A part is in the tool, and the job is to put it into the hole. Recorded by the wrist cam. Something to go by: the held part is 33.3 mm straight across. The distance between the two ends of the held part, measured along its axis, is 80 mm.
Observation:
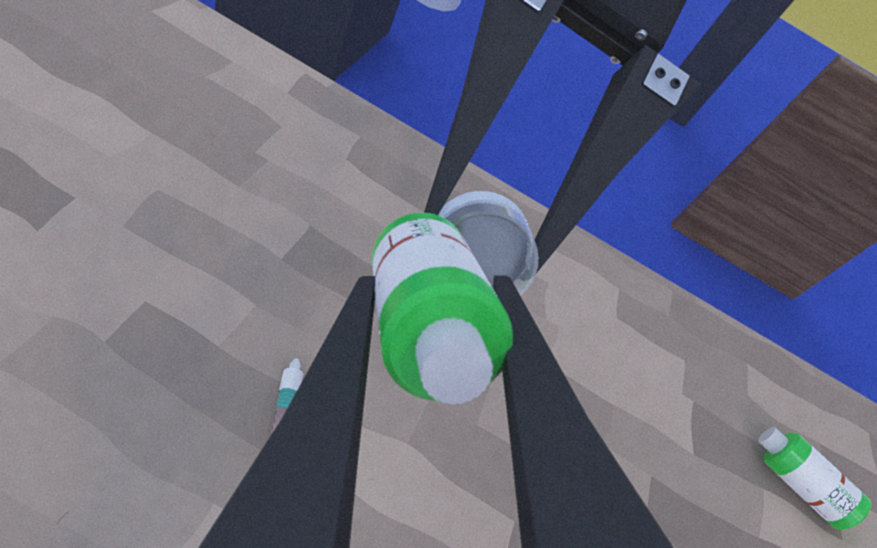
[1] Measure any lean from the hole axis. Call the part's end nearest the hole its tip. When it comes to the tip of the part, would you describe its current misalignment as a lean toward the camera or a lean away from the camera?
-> Away
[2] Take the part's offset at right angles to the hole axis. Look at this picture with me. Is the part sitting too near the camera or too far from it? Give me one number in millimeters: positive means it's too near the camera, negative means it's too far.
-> +6.3 mm
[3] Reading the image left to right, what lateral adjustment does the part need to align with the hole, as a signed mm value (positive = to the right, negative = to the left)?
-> +22.8 mm
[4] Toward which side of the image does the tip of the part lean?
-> Left
